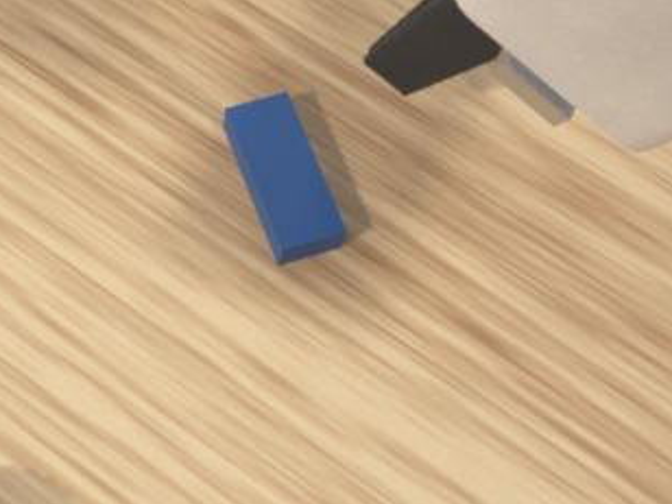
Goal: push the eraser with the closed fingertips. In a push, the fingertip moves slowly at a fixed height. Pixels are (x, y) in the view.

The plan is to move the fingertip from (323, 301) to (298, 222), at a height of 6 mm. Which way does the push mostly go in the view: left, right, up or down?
up

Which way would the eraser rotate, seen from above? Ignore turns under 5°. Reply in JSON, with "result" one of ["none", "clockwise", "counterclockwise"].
{"result": "none"}
